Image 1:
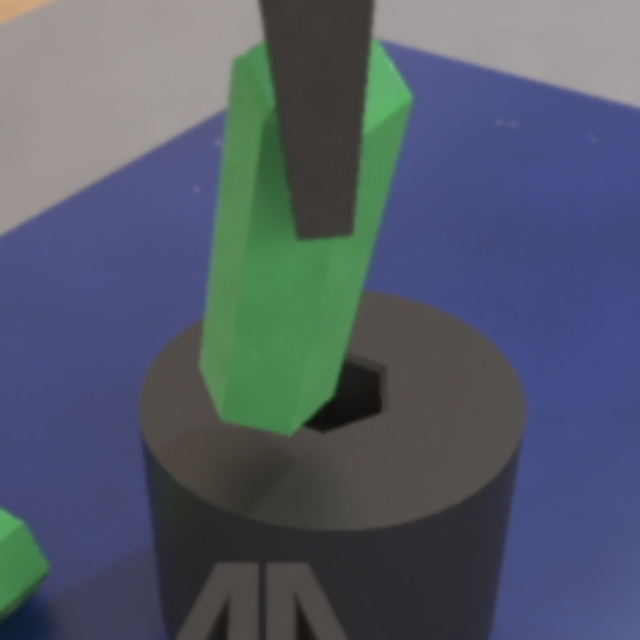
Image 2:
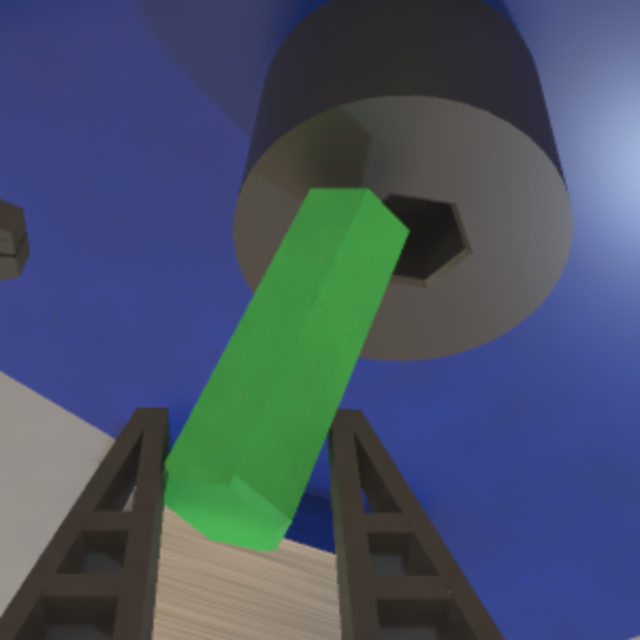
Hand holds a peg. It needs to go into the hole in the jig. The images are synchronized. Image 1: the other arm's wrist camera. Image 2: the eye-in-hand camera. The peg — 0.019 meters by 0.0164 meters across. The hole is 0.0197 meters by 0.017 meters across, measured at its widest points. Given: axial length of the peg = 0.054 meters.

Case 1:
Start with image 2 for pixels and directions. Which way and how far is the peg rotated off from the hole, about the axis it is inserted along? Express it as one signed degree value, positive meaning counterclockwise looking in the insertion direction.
+24°
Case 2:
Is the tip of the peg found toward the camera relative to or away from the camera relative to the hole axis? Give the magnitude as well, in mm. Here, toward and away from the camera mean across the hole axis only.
Toward, 10.0 mm
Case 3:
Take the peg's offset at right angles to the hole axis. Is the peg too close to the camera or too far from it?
Too close
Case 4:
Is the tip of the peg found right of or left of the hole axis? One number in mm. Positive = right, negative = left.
-9.1
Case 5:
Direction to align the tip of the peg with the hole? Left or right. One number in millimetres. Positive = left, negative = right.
-9.1
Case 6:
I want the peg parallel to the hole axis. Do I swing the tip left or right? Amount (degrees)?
Left, 16°
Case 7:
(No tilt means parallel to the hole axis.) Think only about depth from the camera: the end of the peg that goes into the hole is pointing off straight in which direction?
Toward the camera
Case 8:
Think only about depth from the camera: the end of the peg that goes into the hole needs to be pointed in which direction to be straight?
Away from the camera
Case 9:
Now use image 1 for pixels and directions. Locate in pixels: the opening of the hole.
(324, 386)
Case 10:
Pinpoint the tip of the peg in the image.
(265, 385)
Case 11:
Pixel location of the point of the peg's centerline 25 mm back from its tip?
(288, 262)
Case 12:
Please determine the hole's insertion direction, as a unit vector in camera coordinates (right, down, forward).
[0.02, 0.77, 0.64]
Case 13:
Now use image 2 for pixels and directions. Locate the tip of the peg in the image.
(353, 225)
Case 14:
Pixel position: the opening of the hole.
(409, 242)
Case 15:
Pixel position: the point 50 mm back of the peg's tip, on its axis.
(230, 490)
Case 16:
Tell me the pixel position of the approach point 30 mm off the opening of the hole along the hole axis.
(411, 369)
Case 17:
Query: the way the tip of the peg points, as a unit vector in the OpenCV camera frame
[0.37, -0.71, 0.60]
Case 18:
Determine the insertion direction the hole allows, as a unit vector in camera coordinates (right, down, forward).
[0.12, -0.67, 0.74]
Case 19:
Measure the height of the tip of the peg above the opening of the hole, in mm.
8.6 mm
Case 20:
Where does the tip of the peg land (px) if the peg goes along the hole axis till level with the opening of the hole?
(355, 194)
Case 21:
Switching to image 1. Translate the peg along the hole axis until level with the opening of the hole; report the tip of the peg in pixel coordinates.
(266, 432)
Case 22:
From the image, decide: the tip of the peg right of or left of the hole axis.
Left
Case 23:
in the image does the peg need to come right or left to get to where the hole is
right
